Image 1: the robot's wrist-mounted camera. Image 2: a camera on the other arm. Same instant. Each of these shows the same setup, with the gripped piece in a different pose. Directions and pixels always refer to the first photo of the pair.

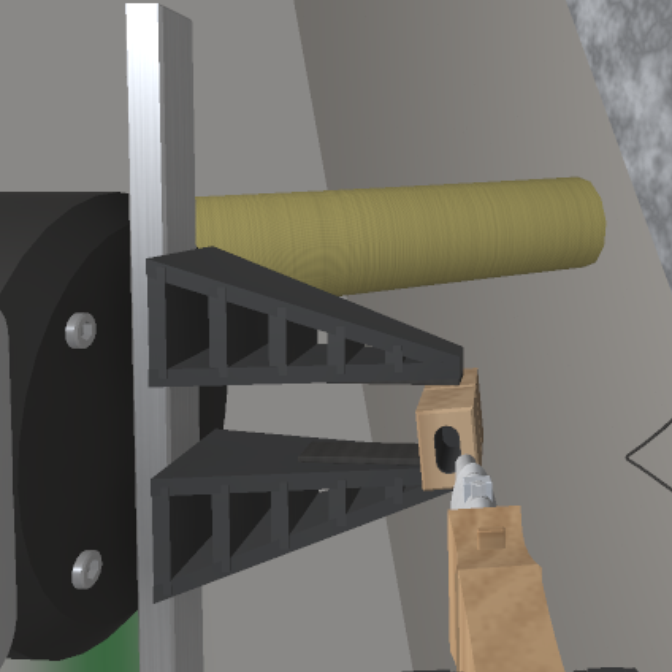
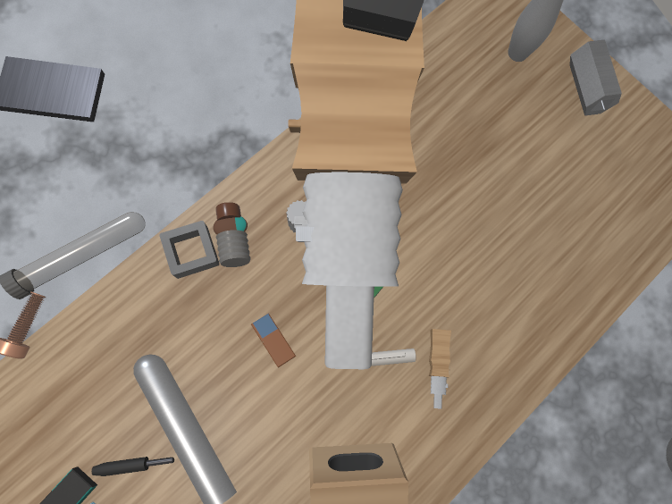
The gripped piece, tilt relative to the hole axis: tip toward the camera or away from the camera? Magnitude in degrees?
toward, 1 degree

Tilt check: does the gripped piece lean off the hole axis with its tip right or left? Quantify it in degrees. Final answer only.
left, 7 degrees

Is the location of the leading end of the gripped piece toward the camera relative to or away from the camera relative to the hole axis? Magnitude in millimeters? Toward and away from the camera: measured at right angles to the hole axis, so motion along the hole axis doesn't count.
toward, 1.3 mm

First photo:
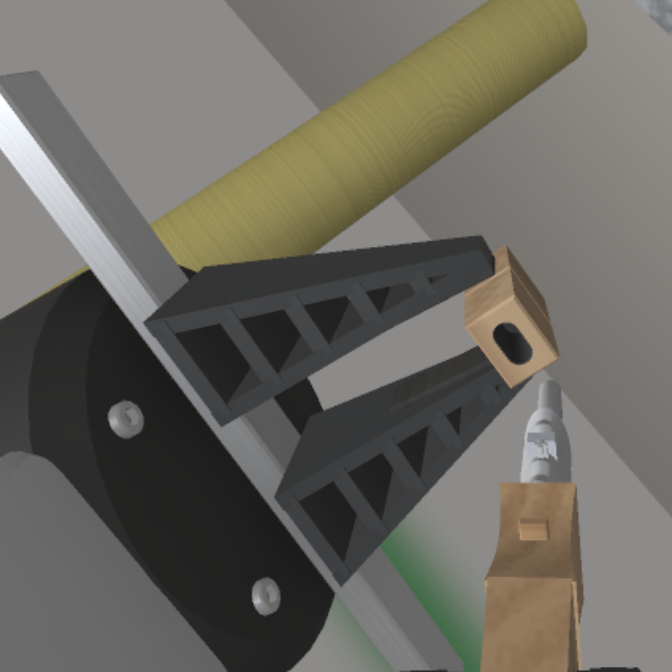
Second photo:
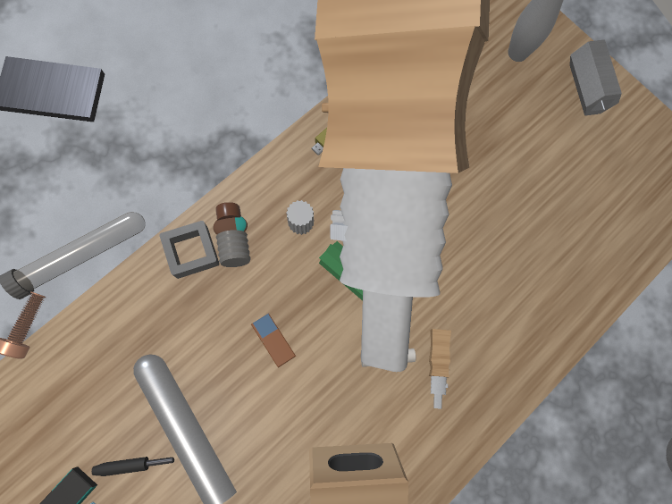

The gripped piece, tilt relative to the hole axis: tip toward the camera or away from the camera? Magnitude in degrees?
toward, 4 degrees

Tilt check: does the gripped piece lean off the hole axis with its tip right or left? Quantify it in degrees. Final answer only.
right, 9 degrees

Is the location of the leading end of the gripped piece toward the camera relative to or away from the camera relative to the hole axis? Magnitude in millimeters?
away, 2.5 mm
